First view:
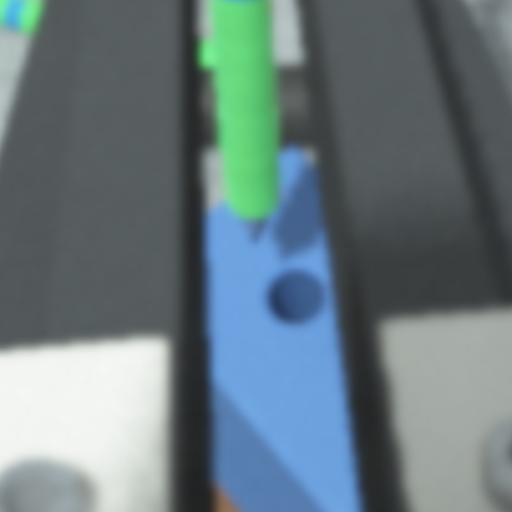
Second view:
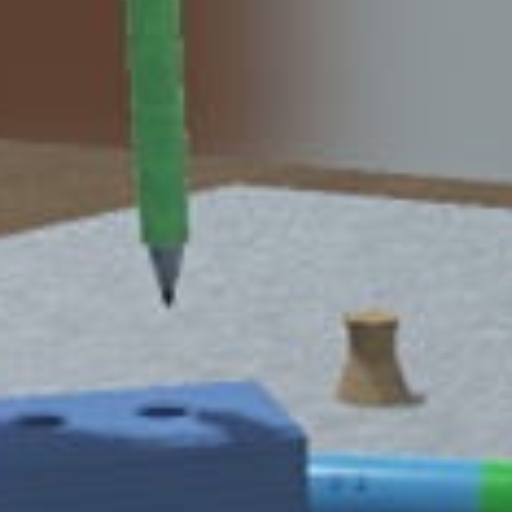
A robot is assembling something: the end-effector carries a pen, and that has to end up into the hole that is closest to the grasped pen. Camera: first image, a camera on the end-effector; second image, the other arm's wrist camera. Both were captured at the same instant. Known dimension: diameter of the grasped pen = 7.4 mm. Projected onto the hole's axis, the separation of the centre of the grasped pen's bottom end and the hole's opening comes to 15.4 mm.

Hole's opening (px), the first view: (295, 293)
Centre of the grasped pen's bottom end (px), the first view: (256, 240)
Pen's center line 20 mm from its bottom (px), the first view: (250, 152)
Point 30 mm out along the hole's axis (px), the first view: (276, 175)
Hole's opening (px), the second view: (164, 409)
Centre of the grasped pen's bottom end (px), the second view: (168, 308)
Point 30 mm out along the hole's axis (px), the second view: (153, 218)
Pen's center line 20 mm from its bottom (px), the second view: (162, 181)
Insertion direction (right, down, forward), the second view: [-0.02, 0.93, 0.36]
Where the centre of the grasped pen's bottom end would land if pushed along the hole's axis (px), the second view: (174, 403)
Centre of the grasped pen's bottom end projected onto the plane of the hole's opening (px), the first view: (267, 298)

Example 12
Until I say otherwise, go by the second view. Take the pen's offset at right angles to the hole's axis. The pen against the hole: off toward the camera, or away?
away

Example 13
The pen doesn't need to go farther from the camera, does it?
No, it doesn't.

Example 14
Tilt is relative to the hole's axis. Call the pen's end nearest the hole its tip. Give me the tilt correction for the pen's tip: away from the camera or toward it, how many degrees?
Toward the camera, 4°

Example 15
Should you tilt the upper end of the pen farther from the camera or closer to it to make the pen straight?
farther

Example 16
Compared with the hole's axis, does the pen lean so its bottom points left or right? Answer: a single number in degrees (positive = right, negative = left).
0

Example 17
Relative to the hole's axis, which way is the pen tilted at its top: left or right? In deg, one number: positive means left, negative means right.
0
